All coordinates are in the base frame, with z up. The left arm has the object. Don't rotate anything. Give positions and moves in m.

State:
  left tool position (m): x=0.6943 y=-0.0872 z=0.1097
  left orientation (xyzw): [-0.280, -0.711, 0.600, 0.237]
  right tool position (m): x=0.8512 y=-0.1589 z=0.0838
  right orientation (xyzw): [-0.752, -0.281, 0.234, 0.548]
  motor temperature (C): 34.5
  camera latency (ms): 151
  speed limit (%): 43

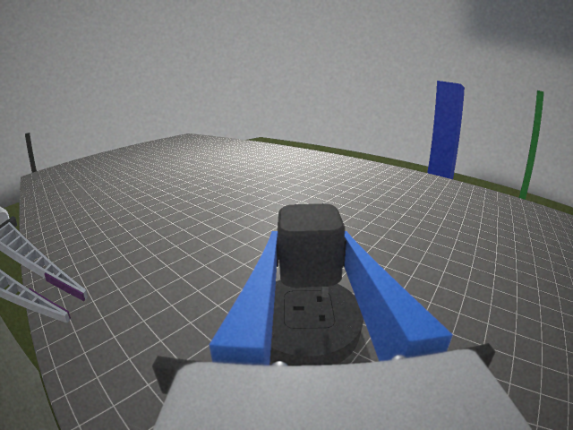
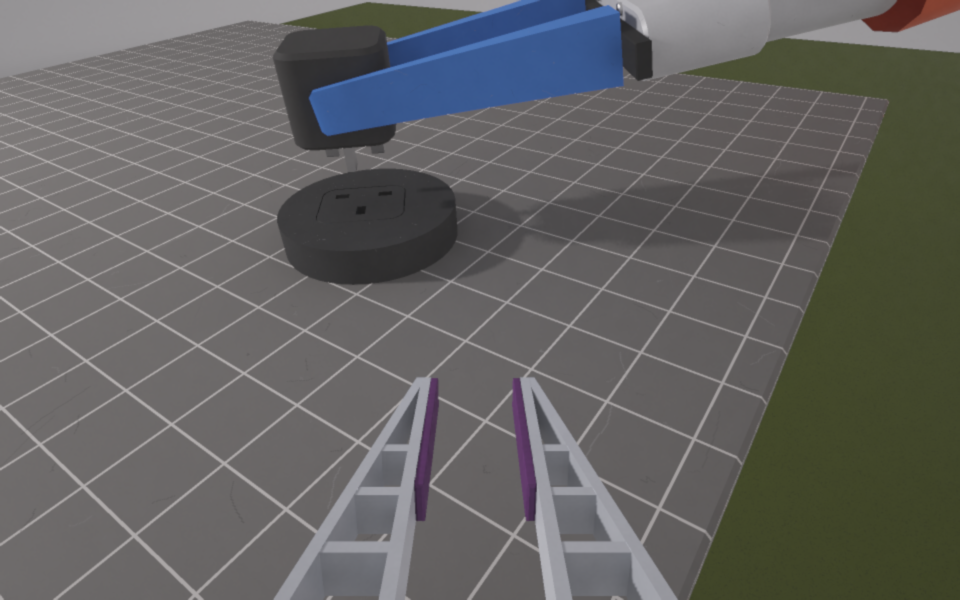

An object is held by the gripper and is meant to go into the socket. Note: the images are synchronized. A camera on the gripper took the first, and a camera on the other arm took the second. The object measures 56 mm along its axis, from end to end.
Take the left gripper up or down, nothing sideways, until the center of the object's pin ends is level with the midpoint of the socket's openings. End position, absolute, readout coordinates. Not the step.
x=0.6943 y=-0.0872 z=0.0878
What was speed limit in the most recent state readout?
43%
